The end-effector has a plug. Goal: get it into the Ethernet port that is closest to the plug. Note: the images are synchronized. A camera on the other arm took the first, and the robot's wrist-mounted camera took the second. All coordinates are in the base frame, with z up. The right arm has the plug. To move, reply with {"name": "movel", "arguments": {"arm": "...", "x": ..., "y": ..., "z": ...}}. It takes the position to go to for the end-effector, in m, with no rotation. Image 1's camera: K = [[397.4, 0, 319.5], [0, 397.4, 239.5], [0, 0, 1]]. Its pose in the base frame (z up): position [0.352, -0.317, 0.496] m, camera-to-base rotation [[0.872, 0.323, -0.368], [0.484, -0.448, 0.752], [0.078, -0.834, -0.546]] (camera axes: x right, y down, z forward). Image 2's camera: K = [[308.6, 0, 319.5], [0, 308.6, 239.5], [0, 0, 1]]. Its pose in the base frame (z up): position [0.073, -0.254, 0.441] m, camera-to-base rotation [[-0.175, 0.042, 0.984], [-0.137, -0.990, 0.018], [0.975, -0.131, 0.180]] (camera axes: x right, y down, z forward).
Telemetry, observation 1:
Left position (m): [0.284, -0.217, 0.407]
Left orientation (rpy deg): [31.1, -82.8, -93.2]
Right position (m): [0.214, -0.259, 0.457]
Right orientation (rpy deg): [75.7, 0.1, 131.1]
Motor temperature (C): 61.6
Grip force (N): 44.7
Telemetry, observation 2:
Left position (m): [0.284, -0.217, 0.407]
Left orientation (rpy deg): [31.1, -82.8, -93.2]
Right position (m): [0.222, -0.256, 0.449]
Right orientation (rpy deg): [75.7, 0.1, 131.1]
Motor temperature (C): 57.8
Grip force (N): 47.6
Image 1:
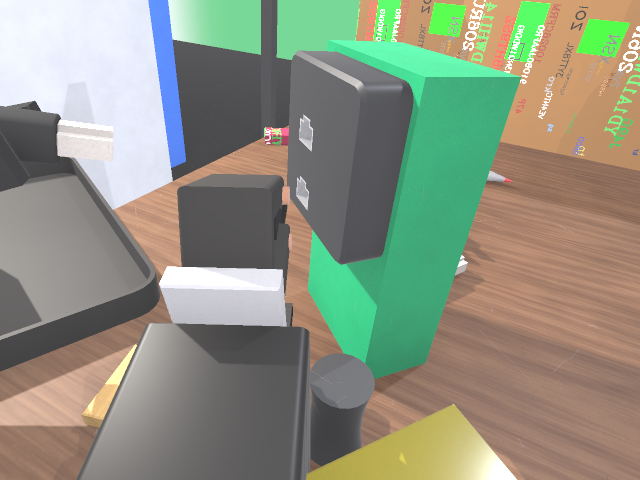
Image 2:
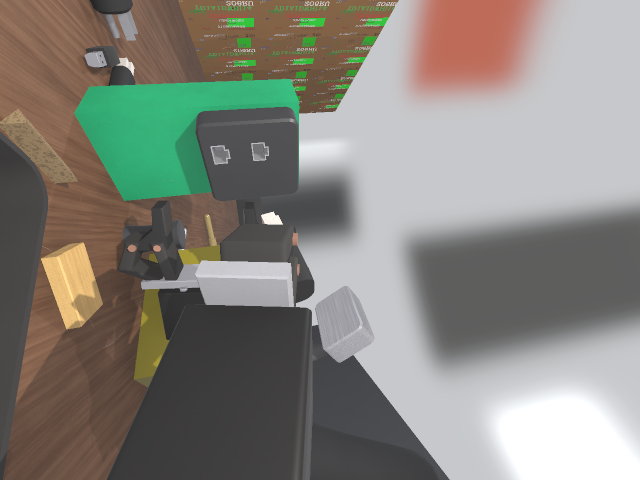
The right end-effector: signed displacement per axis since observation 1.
[0.008, 0.003, -0.008]

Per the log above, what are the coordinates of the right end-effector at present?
[0.222, -0.256, 0.449]

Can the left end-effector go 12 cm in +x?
{"name": "movel", "arguments": {"arm": "left", "x": 0.404, "y": -0.217, "z": 0.407}}

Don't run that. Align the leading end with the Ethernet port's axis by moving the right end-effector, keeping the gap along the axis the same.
{"name": "movel", "arguments": {"arm": "right", "x": 0.224, "y": -0.258, "z": 0.450}}
